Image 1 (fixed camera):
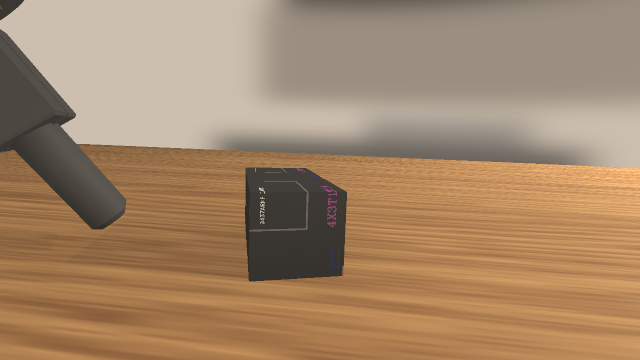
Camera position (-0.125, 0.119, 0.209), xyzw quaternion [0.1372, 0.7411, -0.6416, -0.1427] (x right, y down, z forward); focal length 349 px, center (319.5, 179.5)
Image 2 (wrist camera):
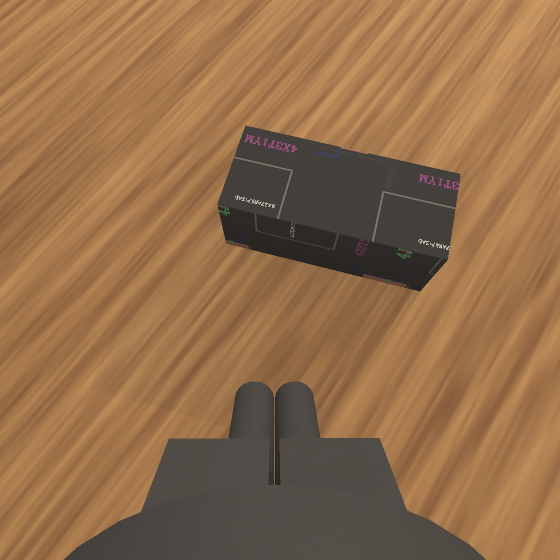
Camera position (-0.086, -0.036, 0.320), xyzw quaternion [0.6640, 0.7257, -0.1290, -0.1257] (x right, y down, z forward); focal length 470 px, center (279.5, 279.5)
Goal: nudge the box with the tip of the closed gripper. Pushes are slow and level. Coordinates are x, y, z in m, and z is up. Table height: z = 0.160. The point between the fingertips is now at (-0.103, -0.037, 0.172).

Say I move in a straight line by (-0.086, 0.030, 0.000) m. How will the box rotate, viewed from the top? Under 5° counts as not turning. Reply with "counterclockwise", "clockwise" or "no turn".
counterclockwise
